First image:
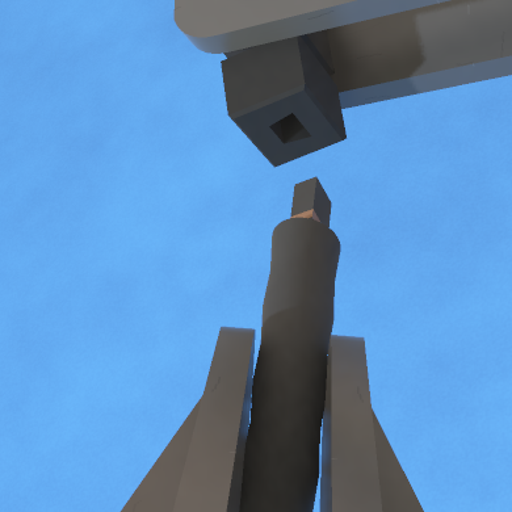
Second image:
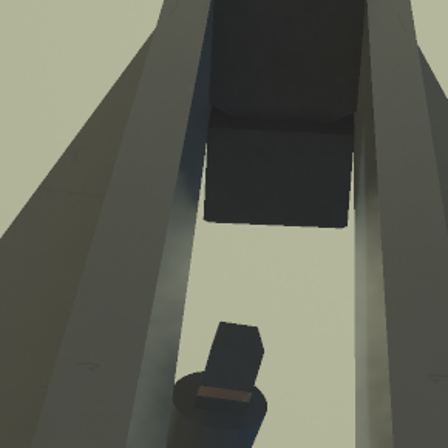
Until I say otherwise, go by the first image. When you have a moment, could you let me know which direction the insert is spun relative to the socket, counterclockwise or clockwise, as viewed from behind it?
Clockwise

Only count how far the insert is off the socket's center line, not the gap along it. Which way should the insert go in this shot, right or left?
It should go left.

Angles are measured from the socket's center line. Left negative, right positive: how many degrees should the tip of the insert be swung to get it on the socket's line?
-12°

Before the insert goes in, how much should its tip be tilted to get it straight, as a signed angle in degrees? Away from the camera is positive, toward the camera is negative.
-7°

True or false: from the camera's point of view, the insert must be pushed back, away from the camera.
True

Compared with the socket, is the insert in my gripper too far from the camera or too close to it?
It's too close to the camera.

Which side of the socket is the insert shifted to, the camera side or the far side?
The camera side, 3 mm.
